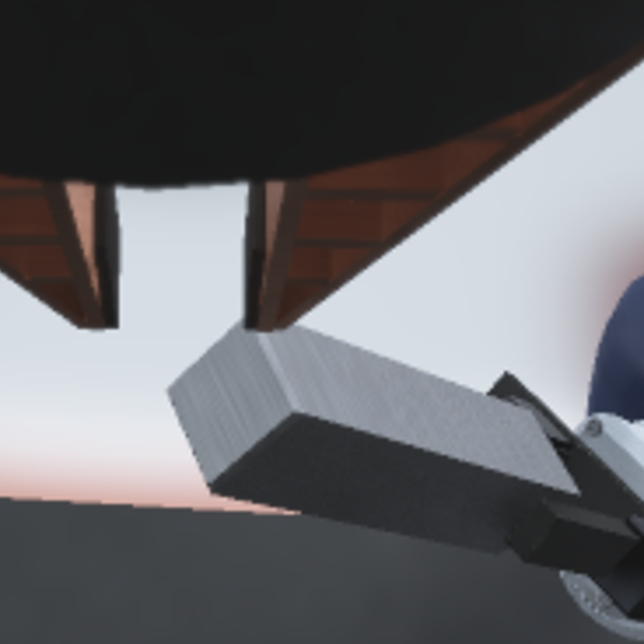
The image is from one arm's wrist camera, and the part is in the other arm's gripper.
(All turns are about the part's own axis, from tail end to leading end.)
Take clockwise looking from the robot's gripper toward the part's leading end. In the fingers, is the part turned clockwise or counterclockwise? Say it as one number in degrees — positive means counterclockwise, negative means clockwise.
+13.2

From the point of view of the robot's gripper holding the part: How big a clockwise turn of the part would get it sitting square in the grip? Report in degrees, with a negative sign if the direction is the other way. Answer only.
+13.2

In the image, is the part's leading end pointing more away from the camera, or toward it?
toward

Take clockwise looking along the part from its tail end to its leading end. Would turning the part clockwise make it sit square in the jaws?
yes

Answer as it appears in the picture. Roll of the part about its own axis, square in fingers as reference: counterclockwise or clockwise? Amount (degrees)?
13.2° clockwise
